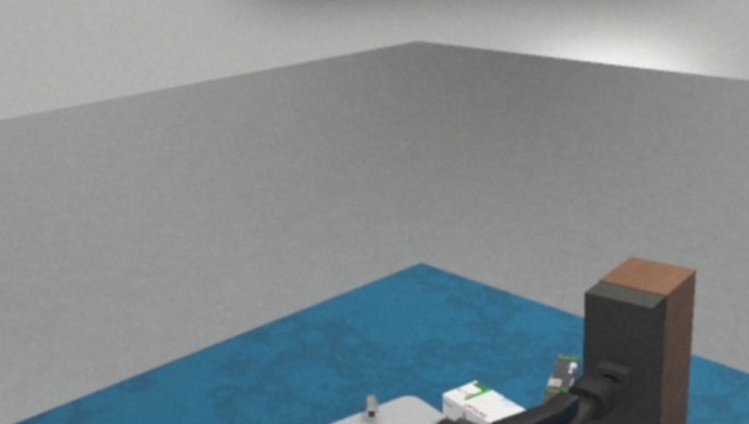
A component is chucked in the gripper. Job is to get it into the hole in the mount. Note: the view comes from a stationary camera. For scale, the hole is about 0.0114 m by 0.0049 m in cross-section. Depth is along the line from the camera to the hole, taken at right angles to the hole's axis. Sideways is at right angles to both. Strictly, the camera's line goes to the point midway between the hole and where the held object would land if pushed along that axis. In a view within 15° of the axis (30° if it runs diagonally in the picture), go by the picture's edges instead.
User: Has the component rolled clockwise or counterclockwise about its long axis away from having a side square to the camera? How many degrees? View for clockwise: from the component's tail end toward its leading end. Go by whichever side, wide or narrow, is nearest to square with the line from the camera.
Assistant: Counterclockwise, 33 deg
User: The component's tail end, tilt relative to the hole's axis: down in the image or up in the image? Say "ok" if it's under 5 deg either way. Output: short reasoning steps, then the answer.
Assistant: Leading end at [609, 379]
30 mm back along its center line: [587, 401]
If it were straight, that would be at [587, 399]
The difference has a component of 1.5 px down in the image
At about 1.8 px/mm, that's 1.5 / 1.8 = 0.8 mm
Its tail end leans asin(0.8 / 30) = 2° that way, so its leading end points up in the image
=> ok
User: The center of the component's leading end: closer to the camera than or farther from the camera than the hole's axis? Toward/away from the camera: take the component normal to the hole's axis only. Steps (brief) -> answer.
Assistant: Leading end at [609, 379], hole at [611, 379]
Gap along the axis ≈ 4.3 mm
Pushed straight in, it lands at [612, 376]
Its miss has a component of 2.7 px closer to the camera
Scale that way ≈ 1.33 px/mm
Offset = 2.7 / 1.33 = 2.0 mm
=> Closer
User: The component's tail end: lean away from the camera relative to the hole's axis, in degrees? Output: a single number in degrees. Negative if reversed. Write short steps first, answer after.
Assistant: If it were straight, the component would be seen about 36° from end-on
It's seen about 38° from end-on
Its tail end leans 38 - 36 = 2° farther from the camera, so its leading end points closer to the camera
=> +2
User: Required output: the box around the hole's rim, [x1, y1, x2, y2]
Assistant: [602, 374, 619, 383]
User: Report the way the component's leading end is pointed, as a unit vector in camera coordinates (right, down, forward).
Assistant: [0.62, -0.29, 0.73]
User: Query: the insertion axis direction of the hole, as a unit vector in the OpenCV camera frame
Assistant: [0.62, -0.24, 0.74]
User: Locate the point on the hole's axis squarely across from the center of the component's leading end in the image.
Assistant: [608, 381]
